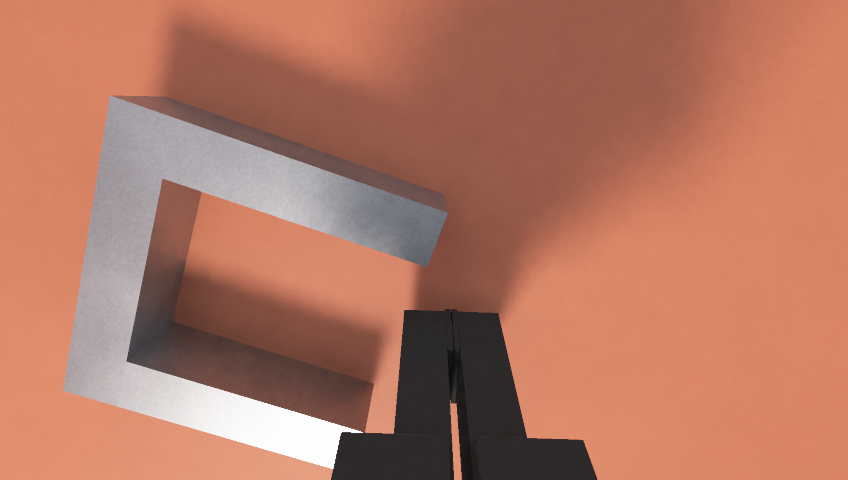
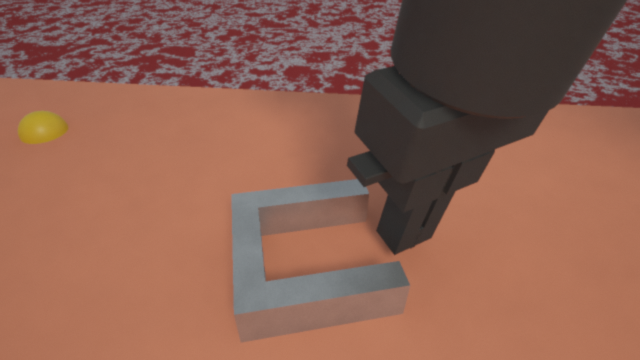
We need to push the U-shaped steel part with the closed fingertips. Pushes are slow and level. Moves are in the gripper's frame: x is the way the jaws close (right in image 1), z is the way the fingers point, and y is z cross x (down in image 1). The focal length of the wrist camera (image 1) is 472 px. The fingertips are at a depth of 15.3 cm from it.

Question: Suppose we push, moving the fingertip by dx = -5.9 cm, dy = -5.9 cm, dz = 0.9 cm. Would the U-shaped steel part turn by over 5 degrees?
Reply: Yes.
